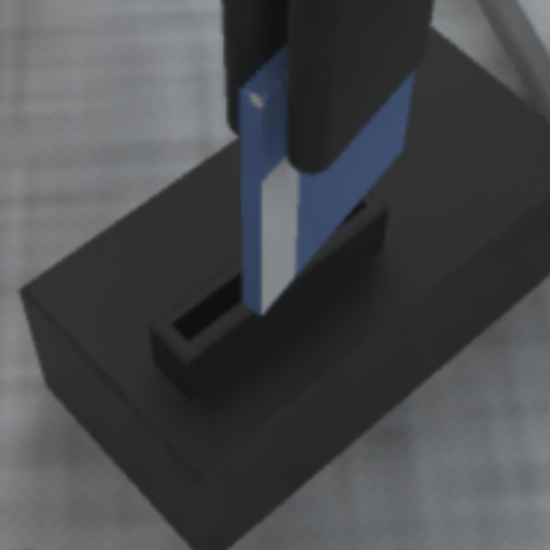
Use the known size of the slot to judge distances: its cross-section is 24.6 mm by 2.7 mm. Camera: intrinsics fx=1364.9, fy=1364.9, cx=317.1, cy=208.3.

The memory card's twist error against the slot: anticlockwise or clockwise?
The twist error is anticlockwise.

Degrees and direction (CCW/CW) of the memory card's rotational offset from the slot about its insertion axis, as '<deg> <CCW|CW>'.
12.0 CCW

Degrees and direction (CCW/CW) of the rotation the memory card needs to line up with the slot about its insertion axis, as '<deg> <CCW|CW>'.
12.0 CW

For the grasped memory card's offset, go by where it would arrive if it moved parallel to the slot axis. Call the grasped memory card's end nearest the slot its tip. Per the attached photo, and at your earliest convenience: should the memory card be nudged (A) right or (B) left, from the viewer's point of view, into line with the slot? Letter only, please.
B

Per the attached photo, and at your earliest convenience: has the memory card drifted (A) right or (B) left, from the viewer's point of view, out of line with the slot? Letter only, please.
A
